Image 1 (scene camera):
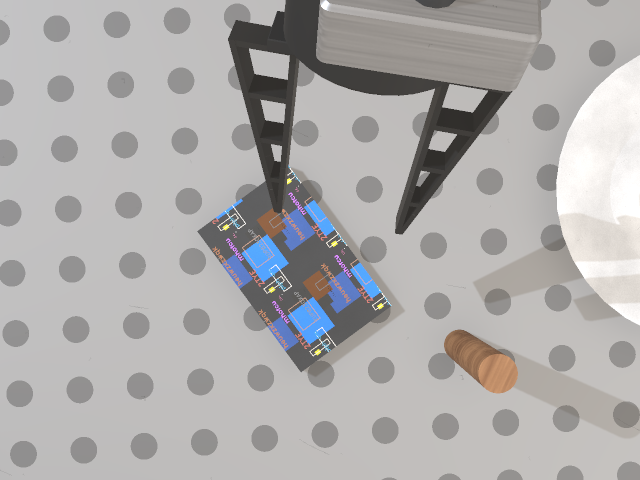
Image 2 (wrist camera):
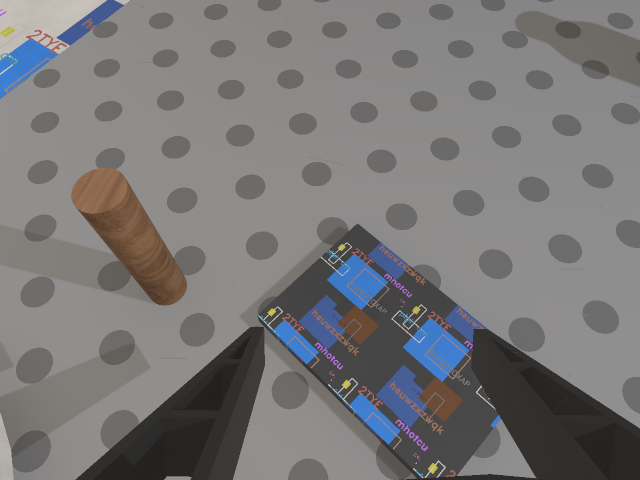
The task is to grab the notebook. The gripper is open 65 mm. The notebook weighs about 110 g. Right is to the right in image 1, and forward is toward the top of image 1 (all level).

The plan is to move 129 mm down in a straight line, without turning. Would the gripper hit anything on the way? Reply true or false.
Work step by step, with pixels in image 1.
Path of the gripper's tip: (339, 215) to (334, 222)
Height above the table: 135 mm to 6 mm
After 121 mm, a finger hits the notebook at (293, 208).
Answer: true
